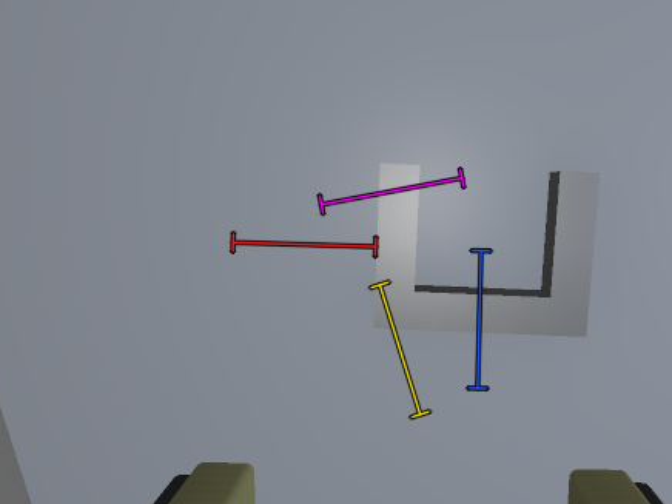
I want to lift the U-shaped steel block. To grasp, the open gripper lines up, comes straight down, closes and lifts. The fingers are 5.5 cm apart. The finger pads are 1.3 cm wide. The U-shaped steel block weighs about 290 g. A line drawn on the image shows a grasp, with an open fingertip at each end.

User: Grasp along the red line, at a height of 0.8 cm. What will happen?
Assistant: A finger hits the U-shaped steel block on the way in.
